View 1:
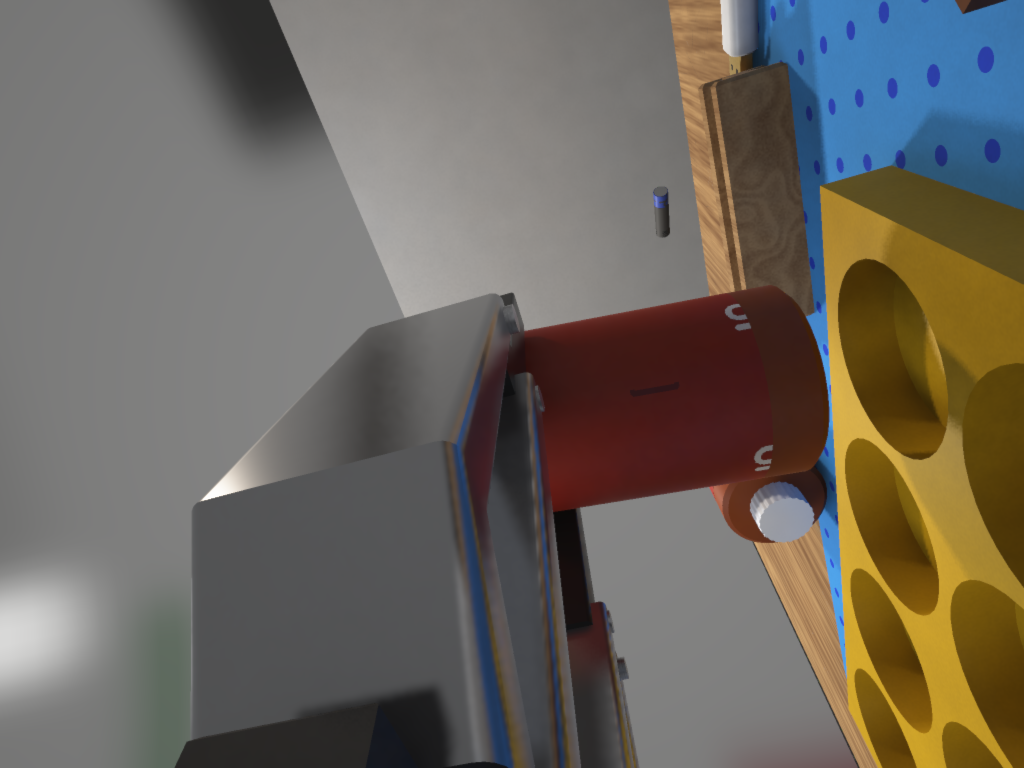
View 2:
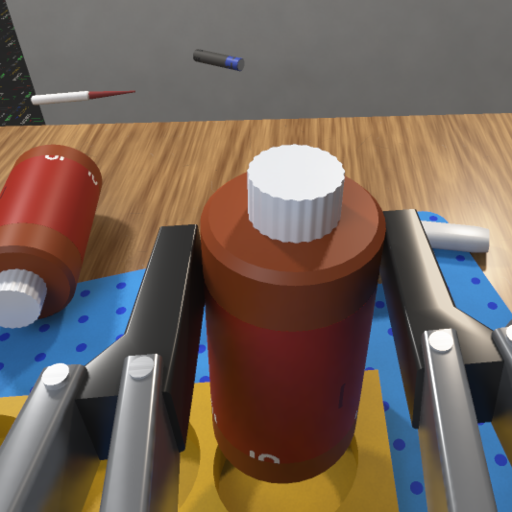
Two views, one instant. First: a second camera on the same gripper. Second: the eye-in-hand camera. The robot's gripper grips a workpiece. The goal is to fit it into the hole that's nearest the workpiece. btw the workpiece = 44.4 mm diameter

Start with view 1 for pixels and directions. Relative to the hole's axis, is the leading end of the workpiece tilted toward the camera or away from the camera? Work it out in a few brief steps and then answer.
If it were straight, the workpiece would be seen about 74° from end-on
It's seen about 71° from end-on
Its rear end leans 74 - 71 = 3° toward the camera, so its leading end points away from the camera
Final answer: away
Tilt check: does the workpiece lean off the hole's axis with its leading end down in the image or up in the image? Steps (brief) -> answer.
Leading end at [790, 376]
50 mm back along its center line: [581, 413]
If it were straight, that would be at [584, 427]
The difference has a component of 14.7 px up in the image
At about 4.09 px/mm, that's 14.7 / 4.09 = 3.6 mm
Its rear end leans asin(3.6 / 50) = 4° that way, so its leading end points down in the image
Final answer: down
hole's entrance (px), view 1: [885, 359]
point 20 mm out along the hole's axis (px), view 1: [797, 381]
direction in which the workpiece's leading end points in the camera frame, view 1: [0.98, -0.18, -0.09]
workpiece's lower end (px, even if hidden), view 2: [285, 415]
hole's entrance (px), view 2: [286, 456]
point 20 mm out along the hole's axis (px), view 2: [282, 420]
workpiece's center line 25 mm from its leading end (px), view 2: [287, 363]
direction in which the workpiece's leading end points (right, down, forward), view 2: [-0.08, 0.84, 0.54]
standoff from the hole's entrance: 21.0 mm
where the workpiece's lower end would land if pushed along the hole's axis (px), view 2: [289, 452]
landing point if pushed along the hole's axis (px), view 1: [882, 353]
